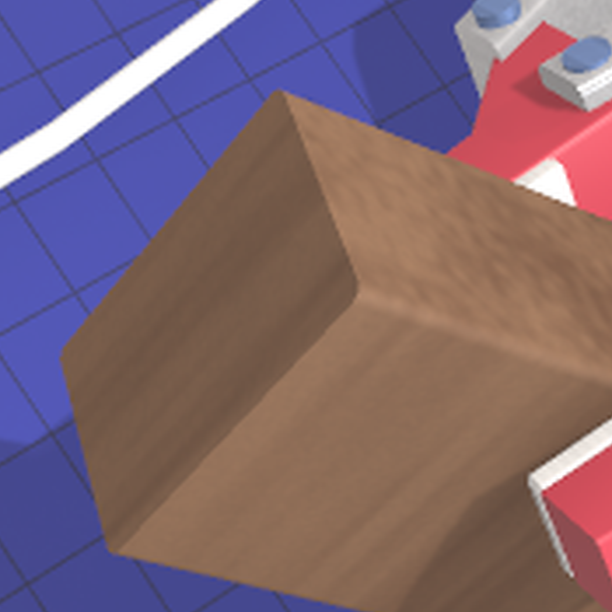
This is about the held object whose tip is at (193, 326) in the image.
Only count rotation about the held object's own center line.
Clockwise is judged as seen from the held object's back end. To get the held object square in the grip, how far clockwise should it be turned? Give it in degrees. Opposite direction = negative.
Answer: 21
